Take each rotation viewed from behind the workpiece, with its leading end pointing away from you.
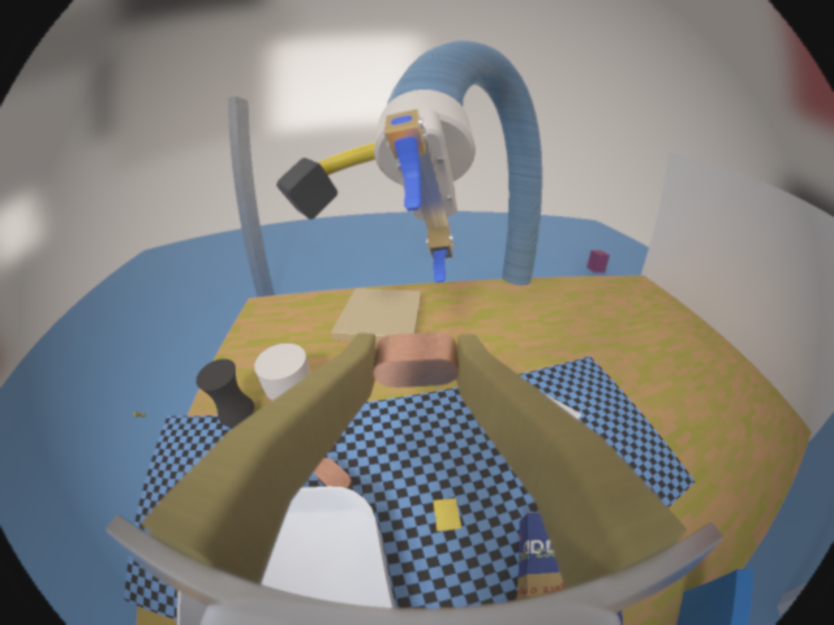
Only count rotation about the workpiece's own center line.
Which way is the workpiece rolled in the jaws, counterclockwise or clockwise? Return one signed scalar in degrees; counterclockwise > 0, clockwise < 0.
7
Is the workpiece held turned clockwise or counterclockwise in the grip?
Counterclockwise
